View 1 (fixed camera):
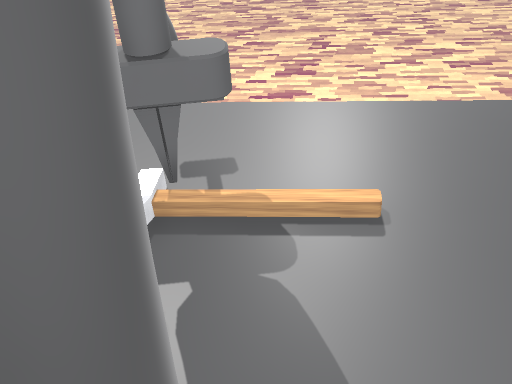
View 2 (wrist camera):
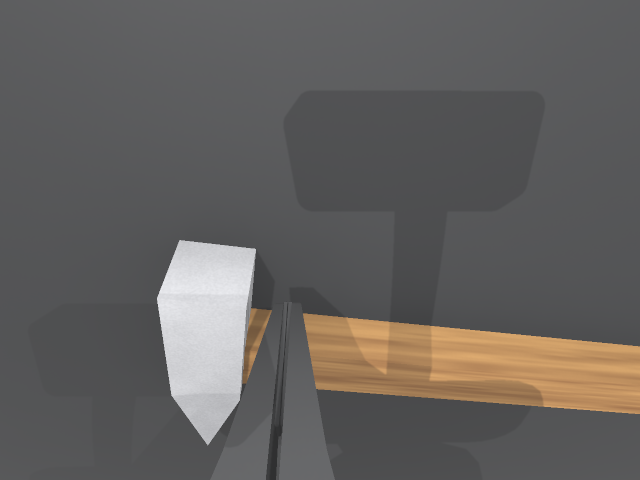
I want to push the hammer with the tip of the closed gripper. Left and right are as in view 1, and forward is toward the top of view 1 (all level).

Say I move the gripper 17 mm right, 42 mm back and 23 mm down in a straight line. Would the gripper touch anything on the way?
Yes.
